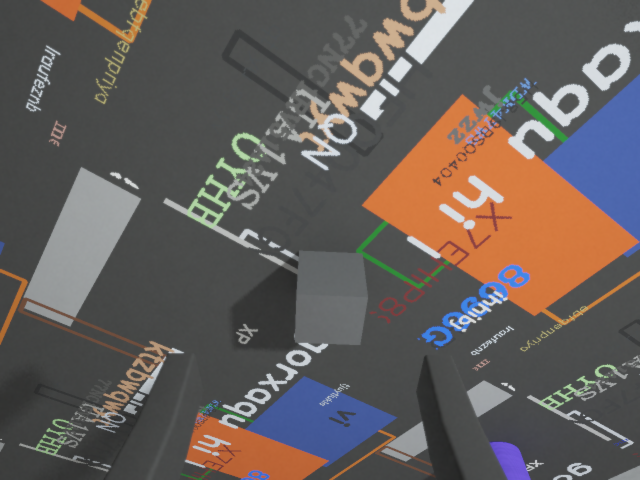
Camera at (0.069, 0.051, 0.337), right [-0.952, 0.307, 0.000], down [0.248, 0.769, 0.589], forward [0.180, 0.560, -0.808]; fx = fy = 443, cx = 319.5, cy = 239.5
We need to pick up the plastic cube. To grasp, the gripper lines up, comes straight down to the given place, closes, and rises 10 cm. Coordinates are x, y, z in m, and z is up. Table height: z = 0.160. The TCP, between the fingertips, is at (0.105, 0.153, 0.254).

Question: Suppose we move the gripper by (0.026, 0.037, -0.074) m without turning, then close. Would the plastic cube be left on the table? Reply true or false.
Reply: true
